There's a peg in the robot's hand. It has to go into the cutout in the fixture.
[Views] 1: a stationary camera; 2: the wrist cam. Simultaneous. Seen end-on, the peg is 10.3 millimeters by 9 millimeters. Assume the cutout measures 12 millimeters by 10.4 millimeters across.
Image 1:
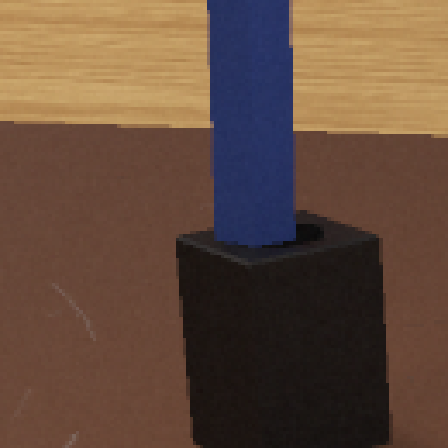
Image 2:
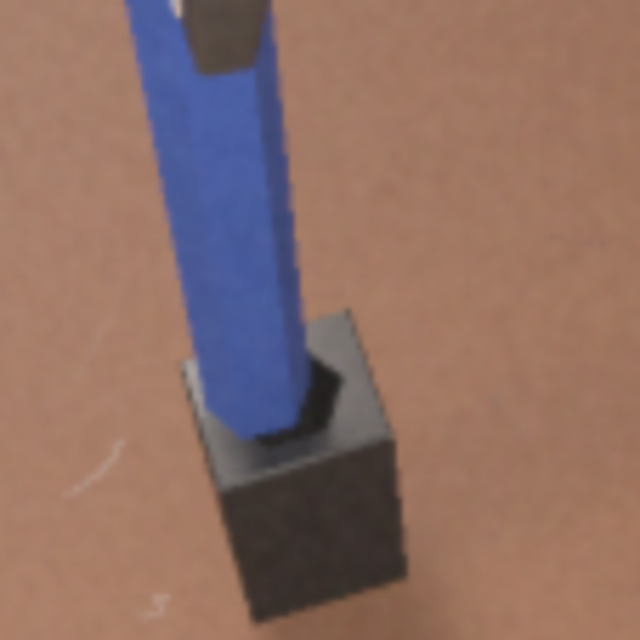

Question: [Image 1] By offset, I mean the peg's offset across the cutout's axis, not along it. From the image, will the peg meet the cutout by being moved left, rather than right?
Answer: No

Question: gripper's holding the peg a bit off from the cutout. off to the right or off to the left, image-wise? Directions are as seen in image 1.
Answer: to the left

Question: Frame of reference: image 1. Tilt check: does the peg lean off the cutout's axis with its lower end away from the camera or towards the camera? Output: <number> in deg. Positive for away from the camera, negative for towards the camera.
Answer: 1

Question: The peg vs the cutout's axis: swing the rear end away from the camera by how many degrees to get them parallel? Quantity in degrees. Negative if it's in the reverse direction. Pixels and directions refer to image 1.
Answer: 1
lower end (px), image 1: (255, 233)
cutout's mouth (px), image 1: (277, 235)
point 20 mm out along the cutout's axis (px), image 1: (264, 59)
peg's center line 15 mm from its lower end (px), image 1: (251, 102)
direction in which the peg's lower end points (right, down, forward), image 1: [-0.04, 0.93, 0.37]
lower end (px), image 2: (257, 393)
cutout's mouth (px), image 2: (283, 396)
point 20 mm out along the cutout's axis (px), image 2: (255, 245)
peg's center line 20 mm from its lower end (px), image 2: (235, 247)
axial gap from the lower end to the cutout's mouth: 0.4 mm
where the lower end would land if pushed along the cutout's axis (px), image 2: (257, 396)
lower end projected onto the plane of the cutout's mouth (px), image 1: (255, 237)
